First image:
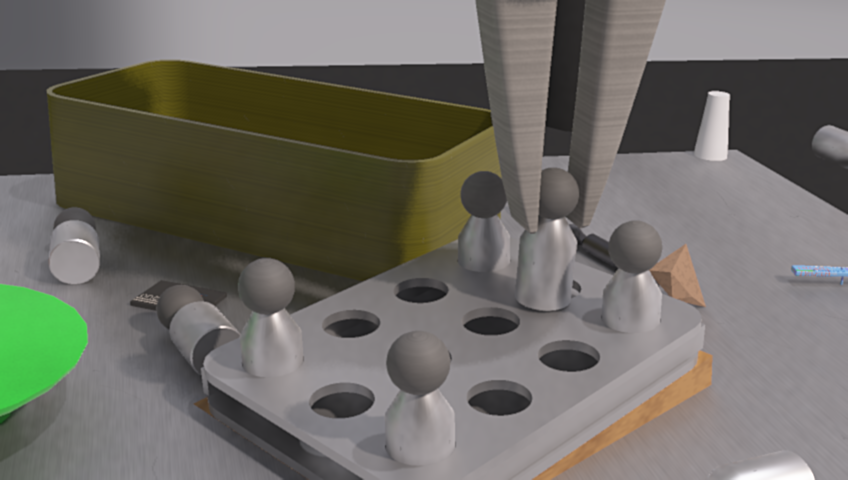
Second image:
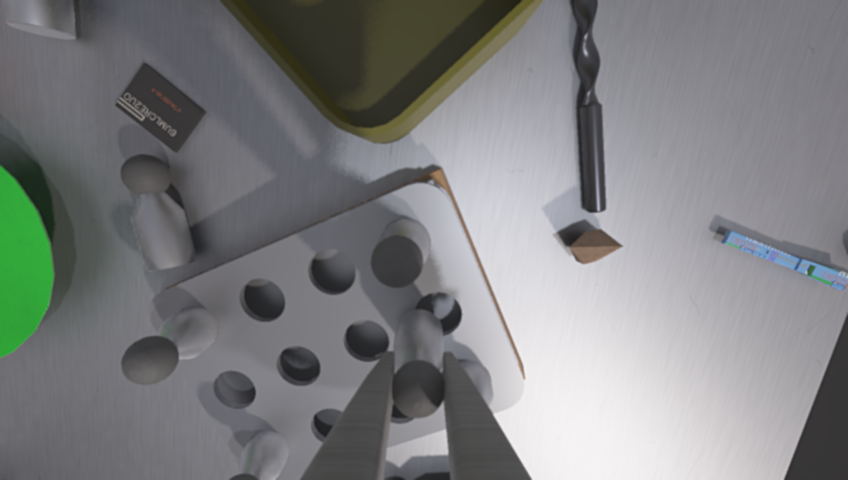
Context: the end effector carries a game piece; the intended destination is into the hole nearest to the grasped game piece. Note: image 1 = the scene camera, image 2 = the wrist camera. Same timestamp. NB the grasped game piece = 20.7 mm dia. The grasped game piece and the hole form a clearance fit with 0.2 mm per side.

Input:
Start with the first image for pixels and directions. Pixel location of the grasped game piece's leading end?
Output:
(542, 298)
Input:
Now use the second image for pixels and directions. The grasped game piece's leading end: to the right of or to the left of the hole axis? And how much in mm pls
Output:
7.7 mm left
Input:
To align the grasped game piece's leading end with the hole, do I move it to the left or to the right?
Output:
Right
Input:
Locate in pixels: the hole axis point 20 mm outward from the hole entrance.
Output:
(437, 336)
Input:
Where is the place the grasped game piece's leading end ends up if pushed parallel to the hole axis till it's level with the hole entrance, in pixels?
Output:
(419, 329)
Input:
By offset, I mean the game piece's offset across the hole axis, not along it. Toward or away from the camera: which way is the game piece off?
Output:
Away from the camera
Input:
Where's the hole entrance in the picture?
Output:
(438, 314)
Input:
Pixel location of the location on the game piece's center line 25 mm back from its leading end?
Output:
(418, 361)
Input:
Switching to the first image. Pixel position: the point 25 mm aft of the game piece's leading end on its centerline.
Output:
(548, 237)
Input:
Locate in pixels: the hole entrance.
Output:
(553, 287)
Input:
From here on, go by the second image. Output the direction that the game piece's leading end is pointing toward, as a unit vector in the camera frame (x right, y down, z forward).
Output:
[-0.01, -0.25, 0.97]
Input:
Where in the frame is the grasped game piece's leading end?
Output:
(419, 330)
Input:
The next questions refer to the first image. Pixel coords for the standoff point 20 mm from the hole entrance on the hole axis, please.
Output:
(554, 240)
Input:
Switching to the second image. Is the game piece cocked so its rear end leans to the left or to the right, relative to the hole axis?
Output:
Right
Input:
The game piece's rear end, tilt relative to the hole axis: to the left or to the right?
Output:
Right
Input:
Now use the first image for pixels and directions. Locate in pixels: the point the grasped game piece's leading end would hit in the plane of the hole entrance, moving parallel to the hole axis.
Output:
(542, 300)
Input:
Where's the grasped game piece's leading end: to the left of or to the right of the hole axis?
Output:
Left
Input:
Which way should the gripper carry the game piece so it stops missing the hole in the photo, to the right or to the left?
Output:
It should carry it to the right.
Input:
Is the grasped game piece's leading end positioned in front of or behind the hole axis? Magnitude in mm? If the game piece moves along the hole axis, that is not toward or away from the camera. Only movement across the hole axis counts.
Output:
10.7 mm in front
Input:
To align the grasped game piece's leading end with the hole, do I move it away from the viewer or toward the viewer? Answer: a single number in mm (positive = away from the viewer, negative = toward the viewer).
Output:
10.7
